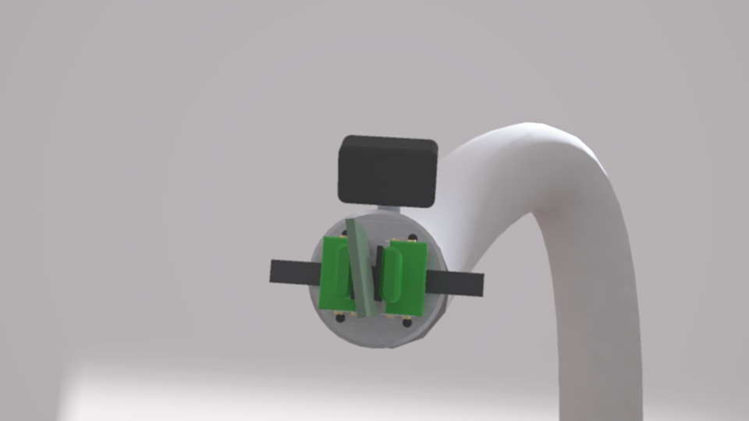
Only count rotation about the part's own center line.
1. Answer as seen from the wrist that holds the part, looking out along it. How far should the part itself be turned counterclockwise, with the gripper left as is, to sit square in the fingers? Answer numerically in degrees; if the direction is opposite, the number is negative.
11
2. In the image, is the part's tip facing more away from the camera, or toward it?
toward
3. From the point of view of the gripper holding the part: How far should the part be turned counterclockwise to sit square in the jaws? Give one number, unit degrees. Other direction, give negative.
11
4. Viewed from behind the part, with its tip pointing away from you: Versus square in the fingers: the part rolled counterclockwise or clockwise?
clockwise
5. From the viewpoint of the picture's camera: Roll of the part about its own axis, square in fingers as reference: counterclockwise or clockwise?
counterclockwise
